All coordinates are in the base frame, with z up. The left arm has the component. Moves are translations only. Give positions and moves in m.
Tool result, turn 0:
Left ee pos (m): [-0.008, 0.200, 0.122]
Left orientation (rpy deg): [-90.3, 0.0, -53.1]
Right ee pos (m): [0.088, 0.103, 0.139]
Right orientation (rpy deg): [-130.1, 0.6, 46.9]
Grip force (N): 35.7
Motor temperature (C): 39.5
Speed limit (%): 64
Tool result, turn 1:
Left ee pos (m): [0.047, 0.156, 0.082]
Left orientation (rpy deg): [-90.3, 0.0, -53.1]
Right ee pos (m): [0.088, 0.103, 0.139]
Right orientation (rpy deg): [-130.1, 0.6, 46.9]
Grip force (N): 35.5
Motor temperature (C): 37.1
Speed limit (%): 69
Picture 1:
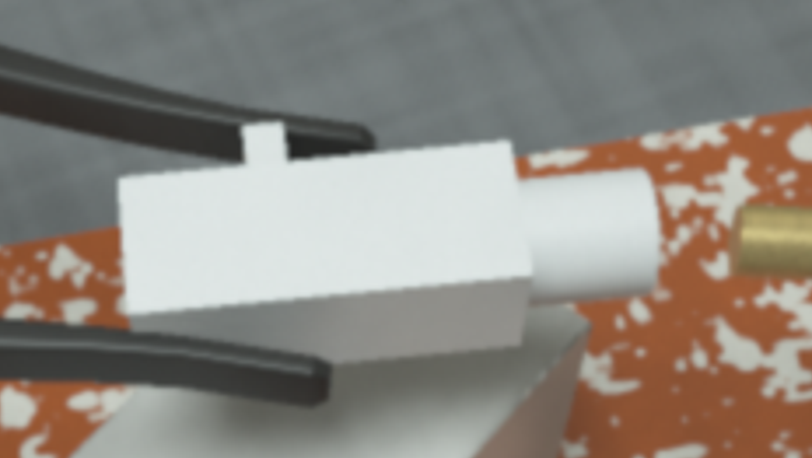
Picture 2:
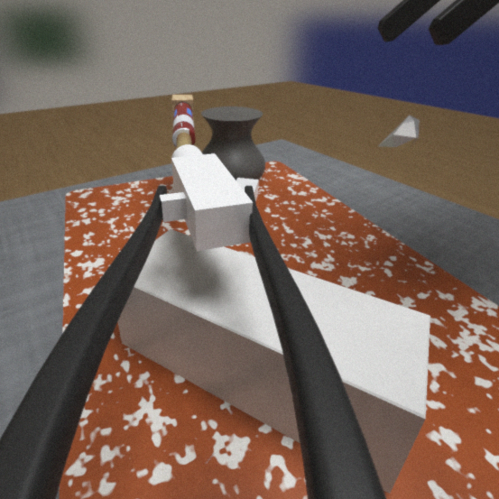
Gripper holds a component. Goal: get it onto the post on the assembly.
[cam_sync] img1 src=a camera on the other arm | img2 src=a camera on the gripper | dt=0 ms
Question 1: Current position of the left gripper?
[0.047, 0.156, 0.082]
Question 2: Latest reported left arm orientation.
[-90.3, 0.0, -53.1]
